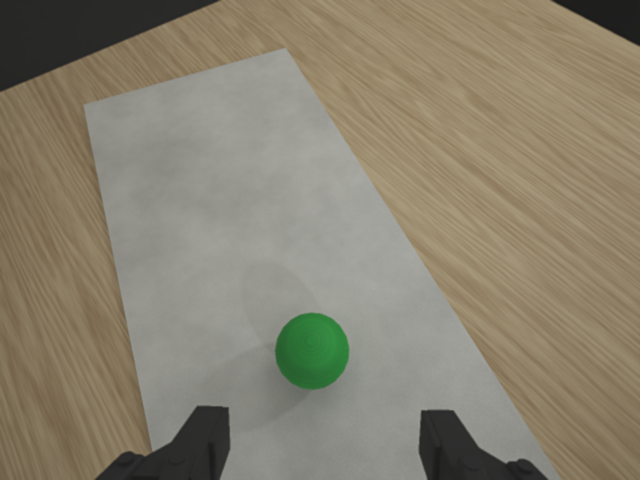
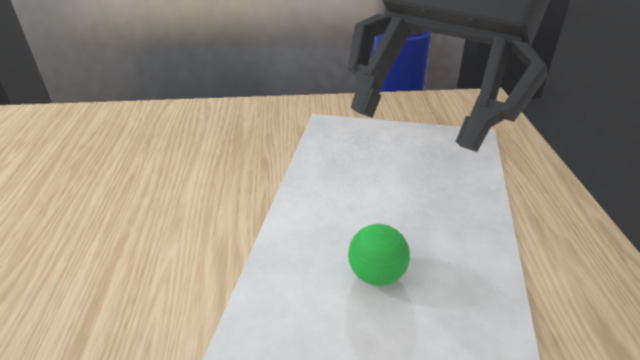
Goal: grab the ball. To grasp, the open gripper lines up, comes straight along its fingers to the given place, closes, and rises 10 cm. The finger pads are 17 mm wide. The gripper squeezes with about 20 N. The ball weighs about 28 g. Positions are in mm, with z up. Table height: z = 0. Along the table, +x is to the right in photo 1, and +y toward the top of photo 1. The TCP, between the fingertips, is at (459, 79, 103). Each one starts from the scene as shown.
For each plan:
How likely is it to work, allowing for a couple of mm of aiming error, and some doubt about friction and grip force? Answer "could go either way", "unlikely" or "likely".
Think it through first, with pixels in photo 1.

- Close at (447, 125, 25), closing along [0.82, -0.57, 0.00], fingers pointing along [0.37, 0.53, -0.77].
Open fingertips: (258, 319) and (352, 386)
Their height above the table: 25 mm
Way in: clear.
The fingers overlap it by 18 mm from their tips.
Width at the pads: 42 mm
Once gripped, the pads press on it about 15° from head-on.
Weight: about 28 g
Center of mass: (312, 350)
The pads can hold that.
Answer: likely

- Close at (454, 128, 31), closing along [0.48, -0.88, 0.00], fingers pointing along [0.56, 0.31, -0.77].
Open fingertips: (289, 295) and (345, 398)
Their height above the table: 31 mm
Way in: clear.
The fingers overlap it by 17 mm from their tips.
Width at the pads: 43 mm
Once gripped, the pads press on it about 15° from head-on.
Weight: about 28 g
Center of mass: (312, 350)
The pads can hold that.
Answer: likely

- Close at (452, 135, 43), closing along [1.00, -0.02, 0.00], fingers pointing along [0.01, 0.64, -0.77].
Open fingertips: (252, 325) and (373, 327)
Their height above the table: 43 mm
Way in: clear.
The fingers overlap it by 10 mm from their tips.
They meet a corner or a slope.
That's too steep for friction to hold.
Answer: unlikely
